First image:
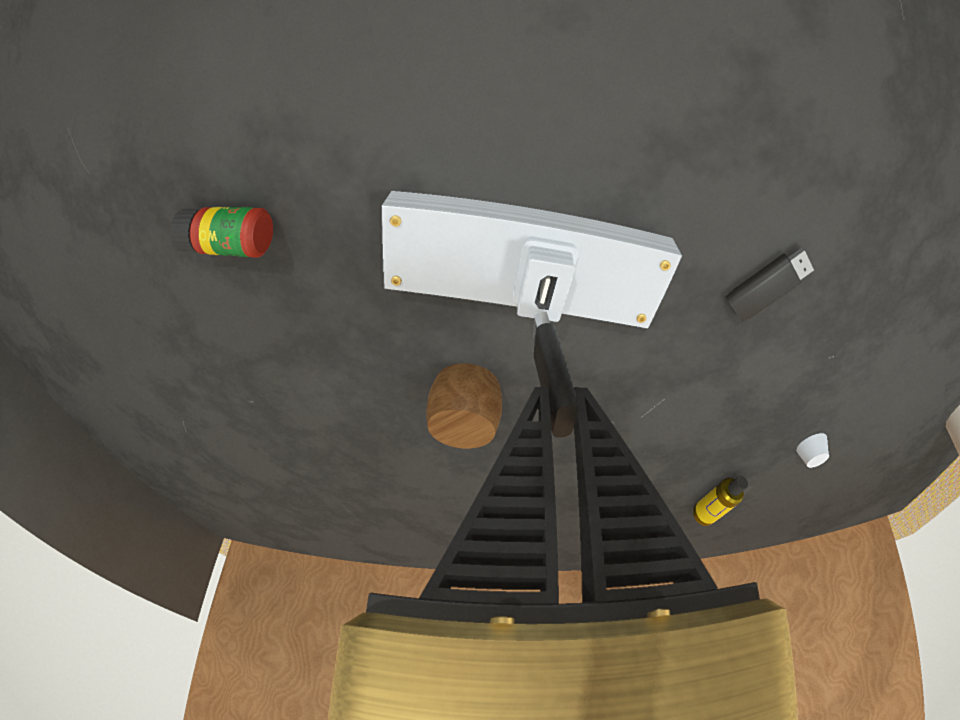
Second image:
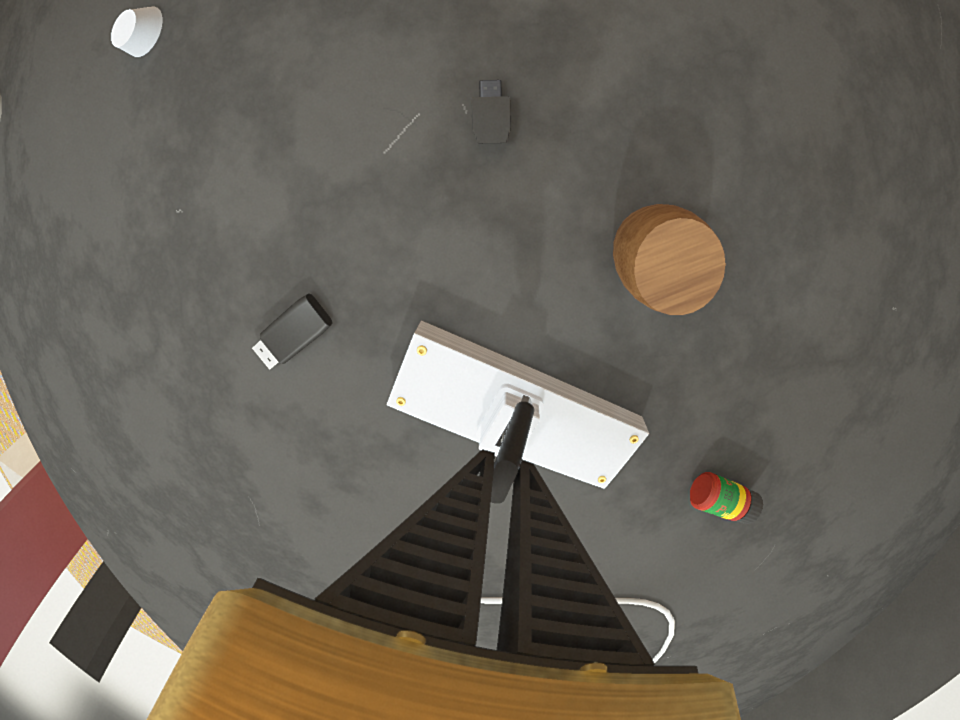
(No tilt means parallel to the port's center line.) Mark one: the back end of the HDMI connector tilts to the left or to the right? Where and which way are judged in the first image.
right

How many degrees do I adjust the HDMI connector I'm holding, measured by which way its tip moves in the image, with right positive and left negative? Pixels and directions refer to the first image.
10°

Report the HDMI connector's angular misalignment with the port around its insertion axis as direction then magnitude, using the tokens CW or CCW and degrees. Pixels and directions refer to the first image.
CCW 8

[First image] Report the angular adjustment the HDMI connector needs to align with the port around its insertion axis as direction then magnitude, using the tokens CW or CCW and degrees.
CW 8

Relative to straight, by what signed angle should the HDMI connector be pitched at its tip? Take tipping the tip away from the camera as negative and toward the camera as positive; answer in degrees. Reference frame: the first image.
-2°

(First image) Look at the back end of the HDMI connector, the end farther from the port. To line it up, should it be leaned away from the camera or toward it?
Toward it

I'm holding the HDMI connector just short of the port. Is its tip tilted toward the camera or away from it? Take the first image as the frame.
Toward the camera.

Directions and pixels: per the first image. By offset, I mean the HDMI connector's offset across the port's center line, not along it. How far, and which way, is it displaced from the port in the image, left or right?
2.7 mm left

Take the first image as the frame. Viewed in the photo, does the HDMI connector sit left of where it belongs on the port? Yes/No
Yes

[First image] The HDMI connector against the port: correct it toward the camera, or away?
toward the camera
